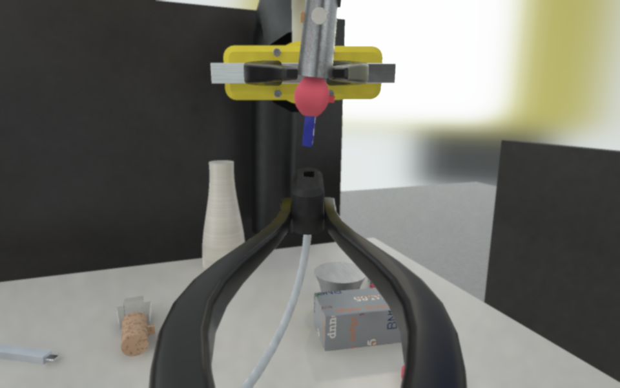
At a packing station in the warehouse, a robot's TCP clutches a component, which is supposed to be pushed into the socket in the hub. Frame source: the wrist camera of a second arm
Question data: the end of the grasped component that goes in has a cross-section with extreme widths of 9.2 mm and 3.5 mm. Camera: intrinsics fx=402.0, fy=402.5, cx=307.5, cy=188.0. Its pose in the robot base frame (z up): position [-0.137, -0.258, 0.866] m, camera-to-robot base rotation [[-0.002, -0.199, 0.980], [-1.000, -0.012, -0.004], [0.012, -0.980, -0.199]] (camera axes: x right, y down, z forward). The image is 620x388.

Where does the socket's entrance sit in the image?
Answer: (308, 173)
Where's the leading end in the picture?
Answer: (307, 144)
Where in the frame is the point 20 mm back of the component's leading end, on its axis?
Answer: (313, 88)
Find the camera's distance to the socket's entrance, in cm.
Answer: 18.0 cm
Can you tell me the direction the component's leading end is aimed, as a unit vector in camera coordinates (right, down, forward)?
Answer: [-0.10, 0.95, 0.31]
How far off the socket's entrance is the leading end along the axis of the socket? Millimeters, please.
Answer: 19.7 mm
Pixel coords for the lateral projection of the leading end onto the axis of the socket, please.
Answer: (308, 130)
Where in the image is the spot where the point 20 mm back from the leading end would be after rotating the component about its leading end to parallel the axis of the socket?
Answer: (307, 87)
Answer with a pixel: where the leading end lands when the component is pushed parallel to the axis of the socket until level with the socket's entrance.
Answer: (307, 194)
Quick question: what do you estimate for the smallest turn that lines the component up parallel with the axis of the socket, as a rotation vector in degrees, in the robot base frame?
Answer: [-6, -1, -1]
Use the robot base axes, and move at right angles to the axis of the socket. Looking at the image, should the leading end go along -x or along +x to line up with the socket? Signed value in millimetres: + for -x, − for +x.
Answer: -28.4
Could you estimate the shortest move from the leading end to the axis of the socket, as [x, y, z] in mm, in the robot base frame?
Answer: [28.4, -0.5, 3.5]
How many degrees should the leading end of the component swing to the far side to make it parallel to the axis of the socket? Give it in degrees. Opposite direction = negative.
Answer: 0.5
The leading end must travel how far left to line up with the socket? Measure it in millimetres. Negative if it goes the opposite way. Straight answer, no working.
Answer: -0.5
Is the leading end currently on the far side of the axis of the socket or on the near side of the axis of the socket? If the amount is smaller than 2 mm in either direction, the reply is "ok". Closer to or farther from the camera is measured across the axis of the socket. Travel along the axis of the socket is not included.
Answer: near side
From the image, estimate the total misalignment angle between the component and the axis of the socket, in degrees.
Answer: 5.7
